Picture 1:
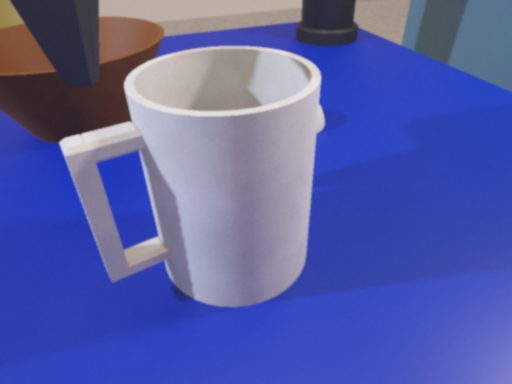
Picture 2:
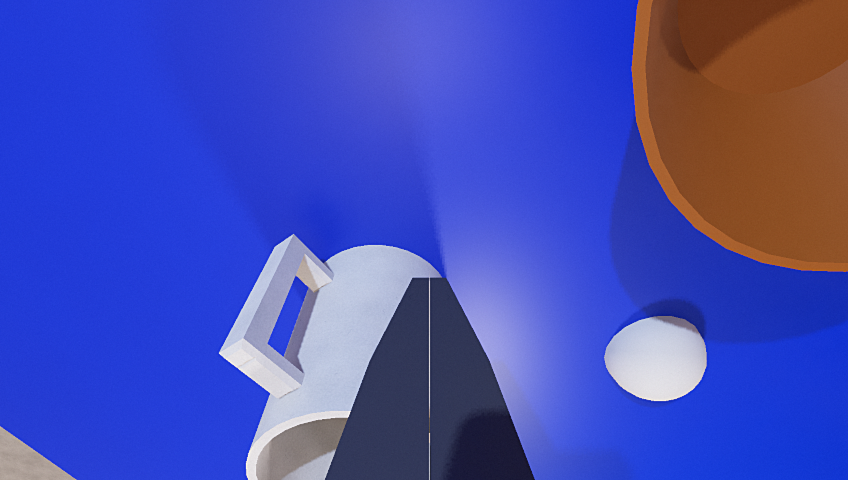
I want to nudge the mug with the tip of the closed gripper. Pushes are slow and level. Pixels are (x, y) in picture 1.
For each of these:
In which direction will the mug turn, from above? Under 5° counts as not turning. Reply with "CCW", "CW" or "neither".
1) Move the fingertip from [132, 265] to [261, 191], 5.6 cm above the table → CCW
